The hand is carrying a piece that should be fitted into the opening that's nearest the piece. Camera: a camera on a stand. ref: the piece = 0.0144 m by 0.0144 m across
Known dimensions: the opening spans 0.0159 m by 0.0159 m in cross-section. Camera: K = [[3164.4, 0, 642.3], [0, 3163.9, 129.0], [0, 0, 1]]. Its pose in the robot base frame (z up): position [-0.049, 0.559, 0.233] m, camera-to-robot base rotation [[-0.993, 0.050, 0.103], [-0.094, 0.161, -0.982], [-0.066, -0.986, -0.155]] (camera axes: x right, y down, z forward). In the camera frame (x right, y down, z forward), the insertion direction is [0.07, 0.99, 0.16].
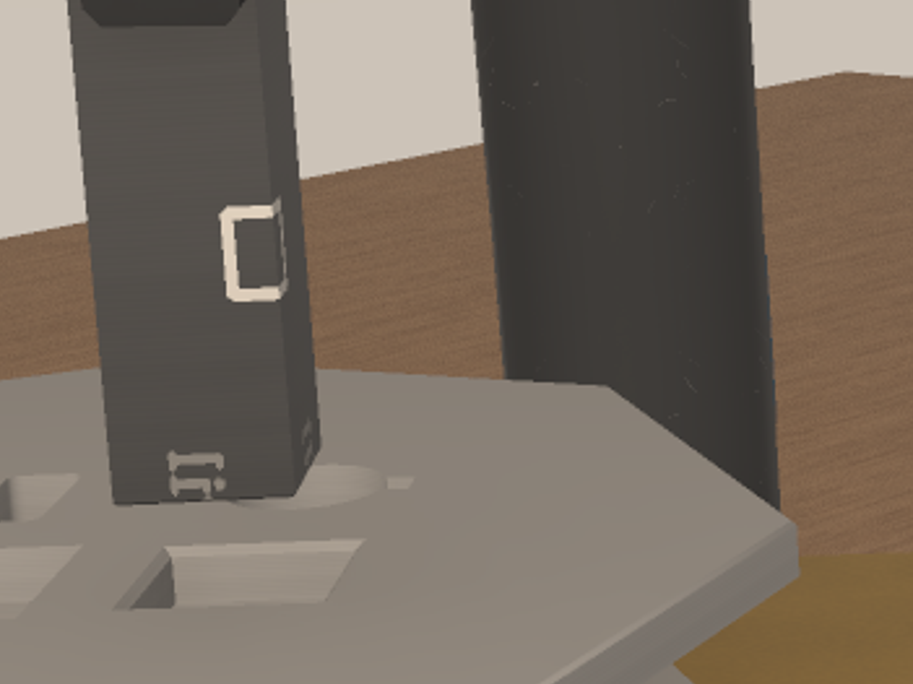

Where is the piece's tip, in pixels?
(220, 477)

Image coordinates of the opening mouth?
(242, 573)

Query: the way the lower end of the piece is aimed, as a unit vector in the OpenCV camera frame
[0.06, 0.99, 0.16]

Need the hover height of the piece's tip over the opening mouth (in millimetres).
9 mm

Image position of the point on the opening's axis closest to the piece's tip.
(232, 461)

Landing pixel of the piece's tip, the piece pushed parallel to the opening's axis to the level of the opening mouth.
(230, 591)

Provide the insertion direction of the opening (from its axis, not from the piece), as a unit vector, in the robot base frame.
[0.00, 0.00, -1.00]

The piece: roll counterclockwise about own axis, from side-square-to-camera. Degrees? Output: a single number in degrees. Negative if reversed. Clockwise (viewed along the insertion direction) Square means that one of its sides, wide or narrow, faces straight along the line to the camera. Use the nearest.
-11

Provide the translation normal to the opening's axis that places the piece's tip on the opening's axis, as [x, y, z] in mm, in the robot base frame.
[0.1, -4.8, 0.0]

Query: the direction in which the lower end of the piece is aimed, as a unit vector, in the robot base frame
[0.00, 0.00, -1.00]

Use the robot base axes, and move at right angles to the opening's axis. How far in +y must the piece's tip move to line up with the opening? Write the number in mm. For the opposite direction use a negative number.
-5

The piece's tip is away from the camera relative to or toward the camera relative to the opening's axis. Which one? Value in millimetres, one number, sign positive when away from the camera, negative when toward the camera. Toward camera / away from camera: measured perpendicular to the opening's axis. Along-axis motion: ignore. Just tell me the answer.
-5

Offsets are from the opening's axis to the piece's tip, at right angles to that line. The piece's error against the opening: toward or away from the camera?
Toward
